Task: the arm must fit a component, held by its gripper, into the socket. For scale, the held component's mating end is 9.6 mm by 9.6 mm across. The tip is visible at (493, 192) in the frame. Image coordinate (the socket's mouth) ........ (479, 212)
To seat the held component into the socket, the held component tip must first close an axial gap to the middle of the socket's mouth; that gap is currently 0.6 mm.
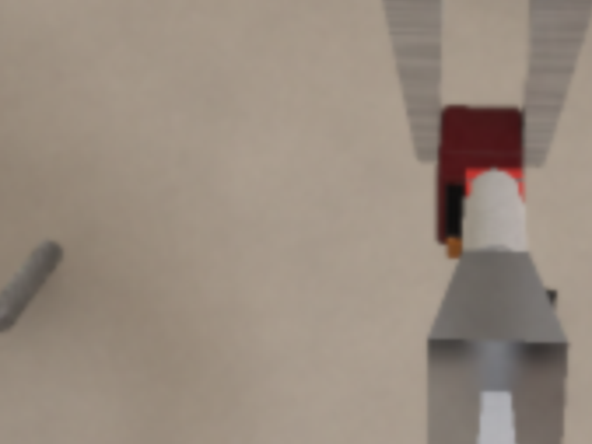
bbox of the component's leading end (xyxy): [467, 168, 520, 215]
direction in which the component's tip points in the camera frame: [0.05, -0.38, 0.93]
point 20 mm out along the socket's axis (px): (477, 288)
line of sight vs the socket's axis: 37°
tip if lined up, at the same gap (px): (479, 214)
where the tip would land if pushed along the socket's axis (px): (493, 190)
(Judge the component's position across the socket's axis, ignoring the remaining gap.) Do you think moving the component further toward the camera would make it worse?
Yes
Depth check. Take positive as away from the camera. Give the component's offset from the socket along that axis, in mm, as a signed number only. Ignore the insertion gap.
-5
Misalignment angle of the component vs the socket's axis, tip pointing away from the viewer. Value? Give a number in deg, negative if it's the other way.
7
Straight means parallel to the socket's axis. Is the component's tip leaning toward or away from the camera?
It's leaning away from the camera.
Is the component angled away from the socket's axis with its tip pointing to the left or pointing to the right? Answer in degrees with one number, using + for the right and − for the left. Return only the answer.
0
